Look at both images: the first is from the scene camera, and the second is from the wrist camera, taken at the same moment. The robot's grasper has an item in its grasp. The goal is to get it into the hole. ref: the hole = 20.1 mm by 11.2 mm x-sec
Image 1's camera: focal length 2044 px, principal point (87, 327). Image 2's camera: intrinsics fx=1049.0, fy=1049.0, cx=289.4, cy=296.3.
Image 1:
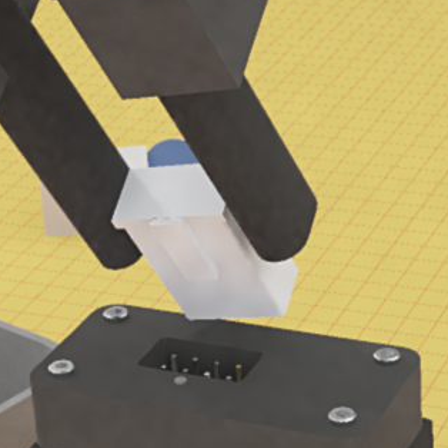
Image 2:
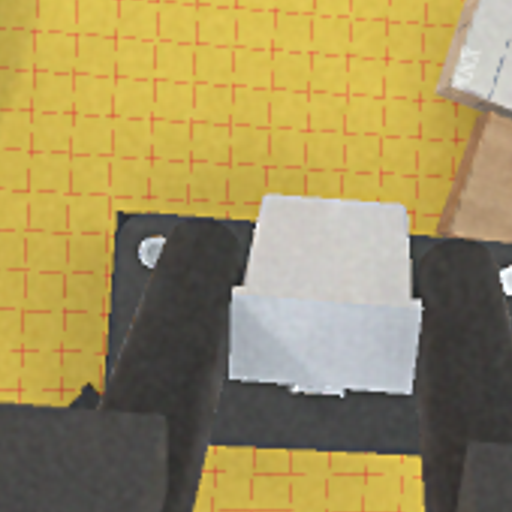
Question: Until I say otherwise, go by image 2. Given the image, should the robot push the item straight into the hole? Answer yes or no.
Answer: No. Tilt the item's tail end 11.8 degrees to the right and 27.0 degrees toward the top of the picture, pivoting on its leading end. Twist it 2.5 degrees clockwise, as seen from its tail end. Move the item 3.5 mm to the left and 13.5 mm toward the bottom of the picture. Then slide it straight in.
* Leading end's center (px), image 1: (242, 294)
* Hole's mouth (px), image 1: (200, 359)
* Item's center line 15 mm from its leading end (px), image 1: (209, 243)
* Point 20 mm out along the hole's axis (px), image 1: (192, 256)
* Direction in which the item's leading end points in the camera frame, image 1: [0.44, 0.58, 0.68]
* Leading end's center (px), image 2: (332, 234)
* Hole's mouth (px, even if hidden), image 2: (299, 329)
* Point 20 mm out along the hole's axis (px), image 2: (325, 338)
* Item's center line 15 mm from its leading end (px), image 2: (327, 285)
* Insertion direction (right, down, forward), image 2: [-0.15, -0.03, 0.99]
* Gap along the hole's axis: 6.4 mm
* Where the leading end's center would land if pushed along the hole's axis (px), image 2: (323, 235)
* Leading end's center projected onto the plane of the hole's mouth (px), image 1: (244, 326)
